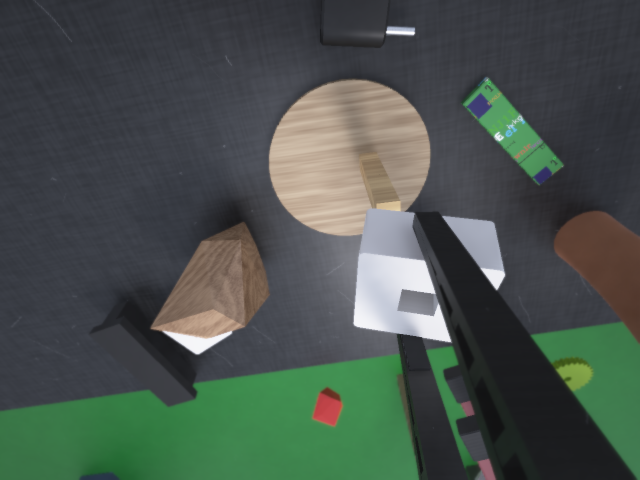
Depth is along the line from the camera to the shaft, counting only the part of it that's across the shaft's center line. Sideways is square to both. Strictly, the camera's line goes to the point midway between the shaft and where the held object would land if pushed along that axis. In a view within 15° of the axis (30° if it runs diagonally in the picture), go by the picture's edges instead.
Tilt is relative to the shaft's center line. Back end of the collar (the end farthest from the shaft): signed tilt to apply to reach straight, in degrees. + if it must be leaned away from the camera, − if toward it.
-6°
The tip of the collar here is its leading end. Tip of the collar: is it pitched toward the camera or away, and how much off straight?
Toward, 6°
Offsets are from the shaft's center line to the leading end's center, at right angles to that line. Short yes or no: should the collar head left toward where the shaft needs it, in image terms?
Yes
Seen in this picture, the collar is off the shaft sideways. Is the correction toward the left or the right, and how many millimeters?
Toward the left, 4.4 mm
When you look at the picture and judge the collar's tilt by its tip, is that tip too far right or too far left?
The tip is too far right.
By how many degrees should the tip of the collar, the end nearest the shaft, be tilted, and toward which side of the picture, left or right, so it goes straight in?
17° to the left
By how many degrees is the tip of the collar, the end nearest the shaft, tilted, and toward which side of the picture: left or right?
17° to the right
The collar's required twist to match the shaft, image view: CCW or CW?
CCW
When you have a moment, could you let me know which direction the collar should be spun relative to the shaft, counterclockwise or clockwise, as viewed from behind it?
Counterclockwise
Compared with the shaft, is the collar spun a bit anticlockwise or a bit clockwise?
clockwise
